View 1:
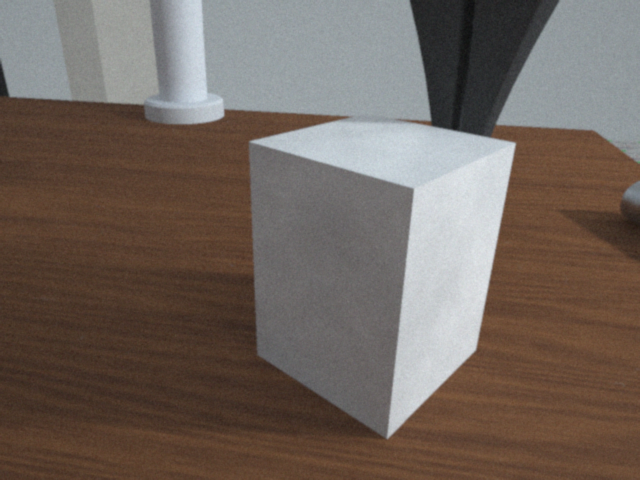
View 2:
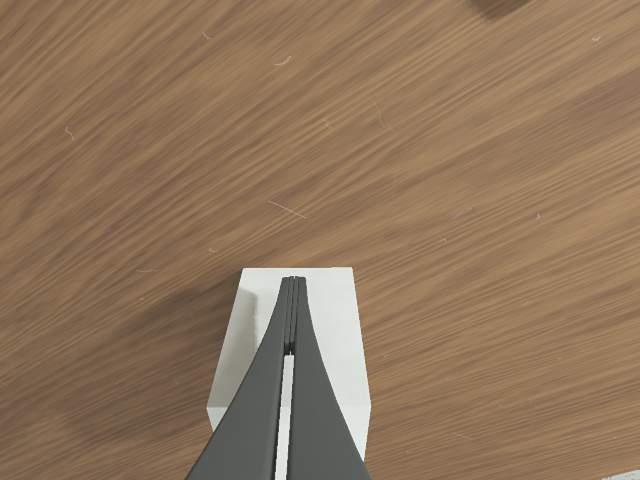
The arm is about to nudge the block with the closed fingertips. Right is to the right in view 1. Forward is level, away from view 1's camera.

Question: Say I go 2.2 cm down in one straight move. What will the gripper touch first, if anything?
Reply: Nothing
